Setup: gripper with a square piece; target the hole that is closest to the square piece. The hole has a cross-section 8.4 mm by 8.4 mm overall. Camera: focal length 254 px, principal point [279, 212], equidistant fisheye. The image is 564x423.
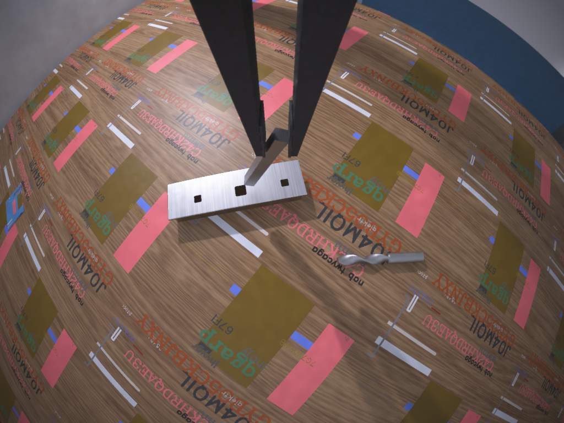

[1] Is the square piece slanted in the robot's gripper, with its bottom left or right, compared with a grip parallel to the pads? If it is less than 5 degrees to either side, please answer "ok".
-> left
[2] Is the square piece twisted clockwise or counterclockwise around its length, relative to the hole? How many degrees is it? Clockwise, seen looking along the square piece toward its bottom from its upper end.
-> clockwise, 10 degrees
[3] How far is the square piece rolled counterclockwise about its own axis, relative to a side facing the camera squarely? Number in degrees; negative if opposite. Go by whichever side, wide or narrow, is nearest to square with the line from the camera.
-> 29
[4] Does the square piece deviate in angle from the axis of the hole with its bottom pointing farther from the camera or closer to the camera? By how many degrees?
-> farther, 11 degrees
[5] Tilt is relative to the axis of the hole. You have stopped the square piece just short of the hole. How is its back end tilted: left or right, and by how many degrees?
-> Right, 19°
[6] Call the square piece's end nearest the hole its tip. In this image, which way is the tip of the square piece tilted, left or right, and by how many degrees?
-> Left, 19 degrees
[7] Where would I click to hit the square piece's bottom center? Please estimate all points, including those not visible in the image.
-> [249, 180]
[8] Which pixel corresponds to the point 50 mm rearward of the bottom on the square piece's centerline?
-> [273, 146]
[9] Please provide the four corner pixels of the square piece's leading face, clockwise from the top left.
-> [244, 175], [254, 176], [254, 186], [243, 185]
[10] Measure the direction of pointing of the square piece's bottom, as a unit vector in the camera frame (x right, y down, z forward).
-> [-0.36, 0.25, 0.90]
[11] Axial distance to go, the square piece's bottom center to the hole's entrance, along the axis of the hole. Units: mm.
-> 14.6 mm
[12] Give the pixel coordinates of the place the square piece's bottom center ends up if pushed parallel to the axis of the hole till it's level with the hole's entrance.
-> [251, 189]
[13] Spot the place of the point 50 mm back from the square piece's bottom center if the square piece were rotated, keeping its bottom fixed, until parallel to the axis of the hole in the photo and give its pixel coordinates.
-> [238, 137]
